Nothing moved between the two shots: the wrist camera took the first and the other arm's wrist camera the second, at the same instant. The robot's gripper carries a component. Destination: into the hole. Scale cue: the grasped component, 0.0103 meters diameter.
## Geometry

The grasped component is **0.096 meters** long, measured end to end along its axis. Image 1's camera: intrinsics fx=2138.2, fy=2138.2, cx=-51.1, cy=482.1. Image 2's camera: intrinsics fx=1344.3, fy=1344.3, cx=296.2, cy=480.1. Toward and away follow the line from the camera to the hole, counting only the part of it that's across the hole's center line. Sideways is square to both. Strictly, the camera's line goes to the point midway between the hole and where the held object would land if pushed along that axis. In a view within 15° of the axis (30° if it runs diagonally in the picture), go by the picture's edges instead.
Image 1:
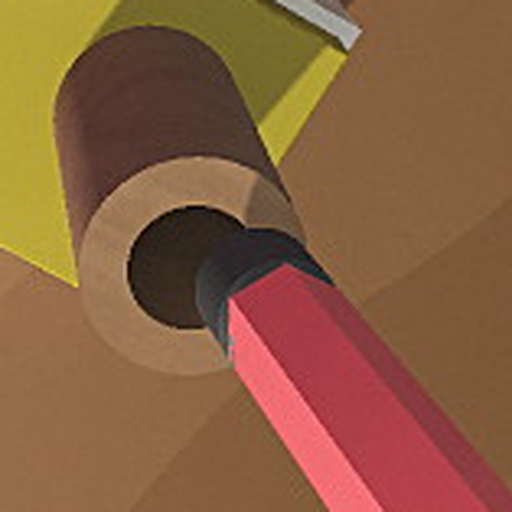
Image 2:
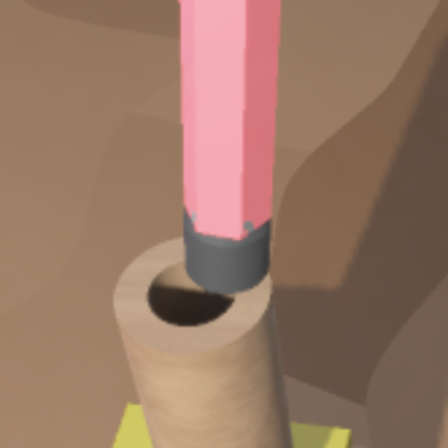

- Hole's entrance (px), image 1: [193, 268]
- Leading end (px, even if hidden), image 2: [226, 269]
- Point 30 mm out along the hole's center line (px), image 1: [236, 410]
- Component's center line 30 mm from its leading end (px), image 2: [229, 60]
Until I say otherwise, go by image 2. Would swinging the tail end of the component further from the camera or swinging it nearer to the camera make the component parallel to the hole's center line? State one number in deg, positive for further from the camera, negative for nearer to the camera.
-1
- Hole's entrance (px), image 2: [192, 292]
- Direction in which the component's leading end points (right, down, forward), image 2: [-0.05, 0.60, 0.80]
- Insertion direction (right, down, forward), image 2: [0.08, 0.57, 0.82]
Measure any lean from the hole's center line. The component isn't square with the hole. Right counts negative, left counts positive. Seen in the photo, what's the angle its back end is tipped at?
-8°
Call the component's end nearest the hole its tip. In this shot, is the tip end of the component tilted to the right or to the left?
It's tilted to the left.
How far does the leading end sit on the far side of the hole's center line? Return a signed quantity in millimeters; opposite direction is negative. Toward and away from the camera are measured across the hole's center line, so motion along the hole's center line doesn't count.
0.3
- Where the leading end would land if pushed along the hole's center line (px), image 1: [248, 271]
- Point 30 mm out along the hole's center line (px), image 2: [151, 96]
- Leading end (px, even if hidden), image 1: [251, 281]
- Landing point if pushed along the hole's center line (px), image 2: [229, 283]
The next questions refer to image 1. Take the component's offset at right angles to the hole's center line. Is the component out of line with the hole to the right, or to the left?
right
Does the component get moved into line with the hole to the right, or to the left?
left
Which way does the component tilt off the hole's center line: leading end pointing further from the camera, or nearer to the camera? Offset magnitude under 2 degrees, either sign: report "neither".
Nearer
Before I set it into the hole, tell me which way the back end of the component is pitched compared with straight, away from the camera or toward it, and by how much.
Away from the camera by 3°
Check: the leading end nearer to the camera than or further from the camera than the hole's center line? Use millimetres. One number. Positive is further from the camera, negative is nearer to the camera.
2.0
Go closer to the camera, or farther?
Closer.
